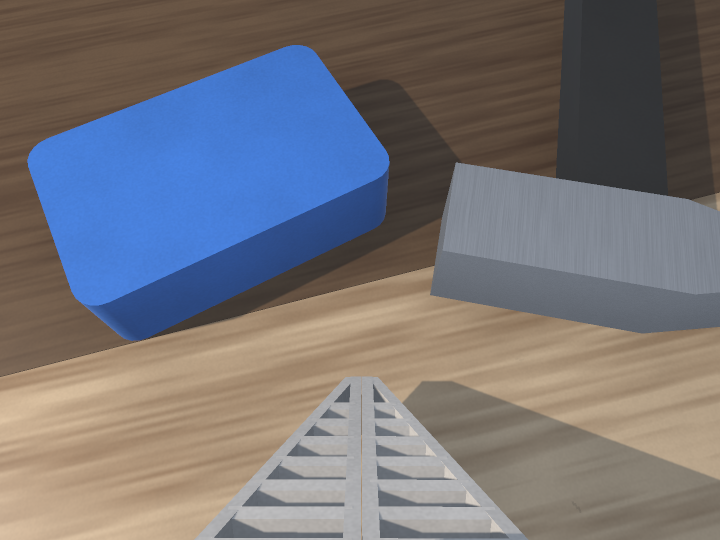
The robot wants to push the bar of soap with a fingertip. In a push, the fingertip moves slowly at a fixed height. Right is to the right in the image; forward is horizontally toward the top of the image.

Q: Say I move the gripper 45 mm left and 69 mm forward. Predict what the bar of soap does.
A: It slides along with almost no turn.
